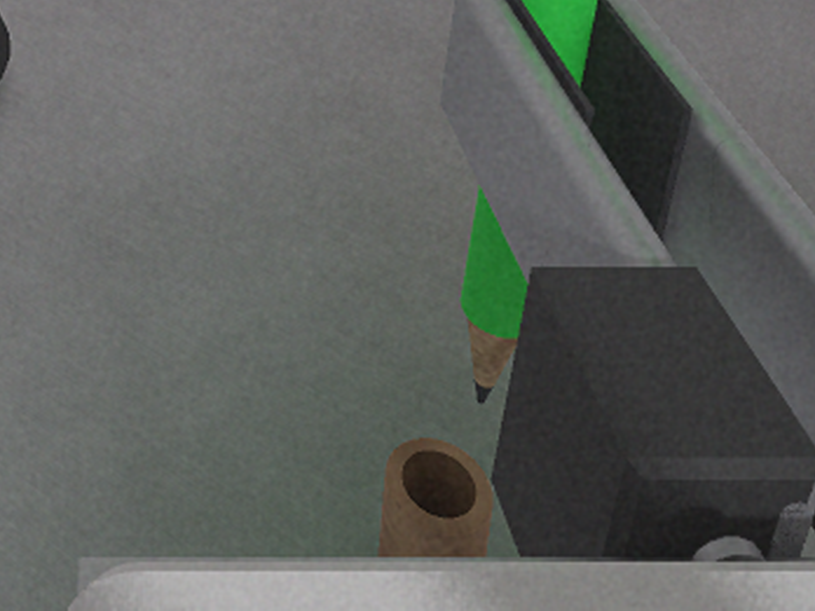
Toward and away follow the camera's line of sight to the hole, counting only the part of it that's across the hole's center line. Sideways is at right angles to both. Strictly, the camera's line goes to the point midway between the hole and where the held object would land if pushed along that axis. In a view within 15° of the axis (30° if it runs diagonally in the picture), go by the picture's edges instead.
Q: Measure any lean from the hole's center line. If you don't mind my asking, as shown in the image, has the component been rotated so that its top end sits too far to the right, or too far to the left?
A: Its top end sits 2.2° too far to the right.

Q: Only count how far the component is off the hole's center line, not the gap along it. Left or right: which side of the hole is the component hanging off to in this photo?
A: right

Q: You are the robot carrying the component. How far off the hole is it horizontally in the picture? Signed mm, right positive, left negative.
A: +5 mm

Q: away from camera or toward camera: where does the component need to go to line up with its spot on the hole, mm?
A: away from camera, 4 mm

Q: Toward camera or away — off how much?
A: 4 mm toward the camera.

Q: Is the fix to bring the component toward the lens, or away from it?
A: Away from the lens, 4 mm.
